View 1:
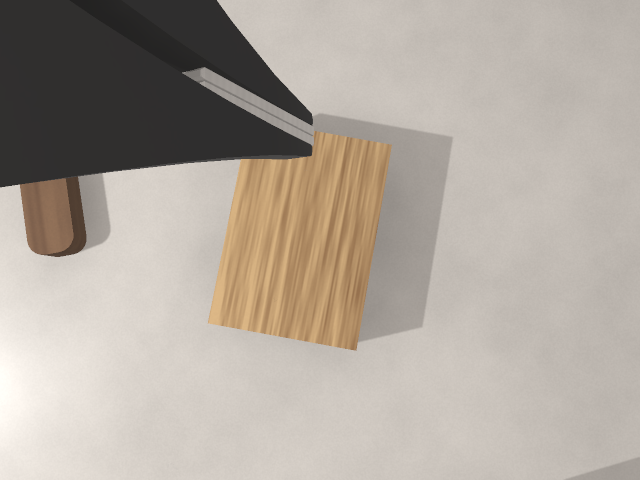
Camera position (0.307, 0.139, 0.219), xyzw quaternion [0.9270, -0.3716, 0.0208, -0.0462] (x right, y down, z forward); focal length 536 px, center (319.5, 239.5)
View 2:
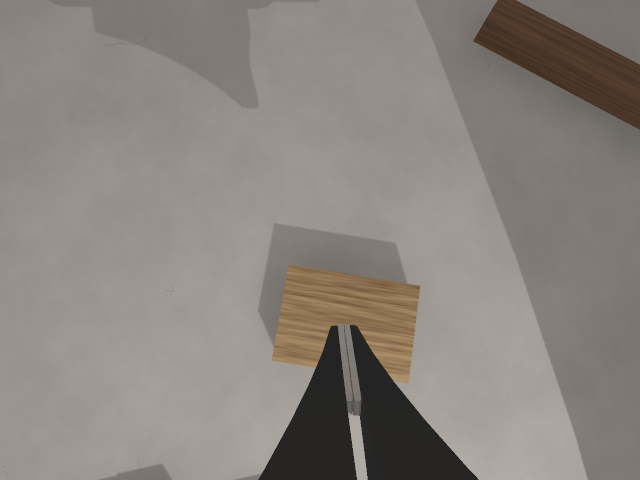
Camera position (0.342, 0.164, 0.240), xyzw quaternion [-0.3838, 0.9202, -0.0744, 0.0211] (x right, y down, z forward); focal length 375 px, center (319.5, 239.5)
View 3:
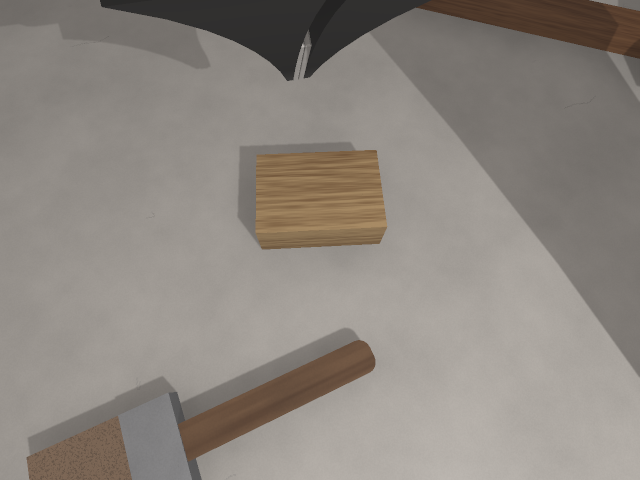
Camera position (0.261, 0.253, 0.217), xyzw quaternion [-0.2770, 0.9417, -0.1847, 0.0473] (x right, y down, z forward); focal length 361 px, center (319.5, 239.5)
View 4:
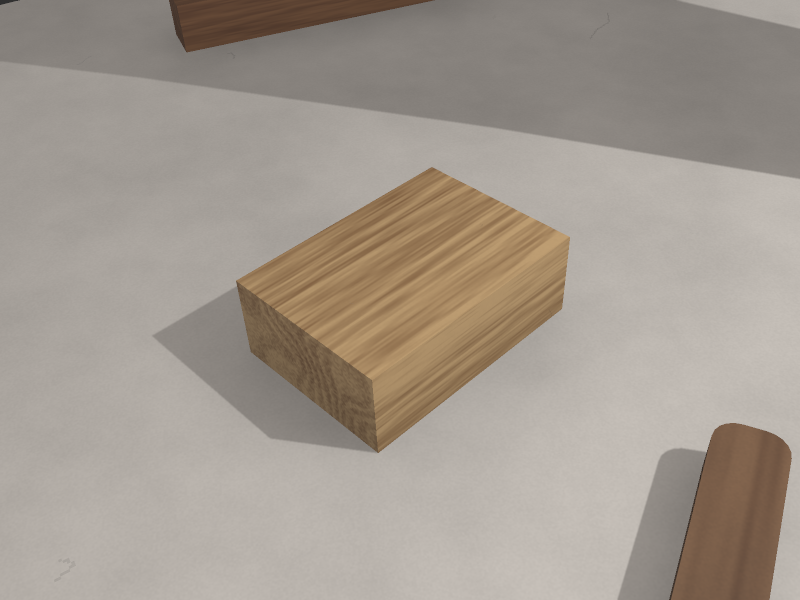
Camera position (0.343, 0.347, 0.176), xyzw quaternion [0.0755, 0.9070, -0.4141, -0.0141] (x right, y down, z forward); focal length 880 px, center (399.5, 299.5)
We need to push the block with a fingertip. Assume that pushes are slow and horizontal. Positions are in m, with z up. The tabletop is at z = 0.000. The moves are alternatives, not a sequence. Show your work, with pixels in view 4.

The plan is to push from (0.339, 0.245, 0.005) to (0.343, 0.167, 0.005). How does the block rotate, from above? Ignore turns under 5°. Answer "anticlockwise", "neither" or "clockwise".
Center of mass: (407, 295)
Path: (378, 591) to (327, 345)
Looking along the push, its line passes 0.025 m left of the center of mass.
Pushing on the left turns it clockwise.
Answer: clockwise

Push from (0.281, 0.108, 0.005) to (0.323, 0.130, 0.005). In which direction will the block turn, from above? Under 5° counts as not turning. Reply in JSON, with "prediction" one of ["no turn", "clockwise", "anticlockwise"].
Center of mass: (407, 295)
Path: (495, 202) to (379, 256)
Looking along the push, its line passes 0.029 m right of the center of mass.
Pushing on the right turns it counterclockwise.
Answer: {"prediction": "anticlockwise"}

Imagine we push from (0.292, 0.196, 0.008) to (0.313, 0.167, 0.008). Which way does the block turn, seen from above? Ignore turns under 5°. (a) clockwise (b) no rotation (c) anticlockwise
Center of mass: (407, 295)
Path: (530, 388) to (432, 325)
The line of the push goes through the center of mass.
That leaves almost no lever to turn it.
Answer: b
